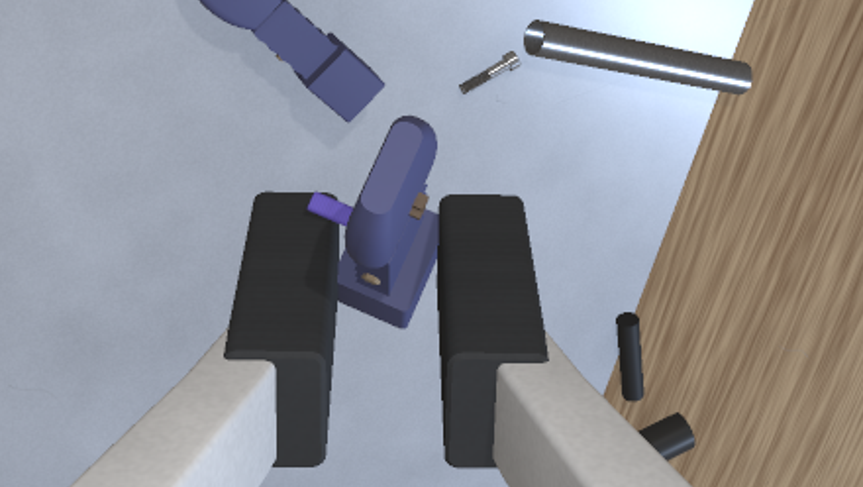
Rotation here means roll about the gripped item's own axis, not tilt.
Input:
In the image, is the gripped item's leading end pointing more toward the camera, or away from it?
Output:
Away
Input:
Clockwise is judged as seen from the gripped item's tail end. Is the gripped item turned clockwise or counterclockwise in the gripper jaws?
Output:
Clockwise
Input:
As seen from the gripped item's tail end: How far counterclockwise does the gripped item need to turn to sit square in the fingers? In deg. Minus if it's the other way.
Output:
23.0
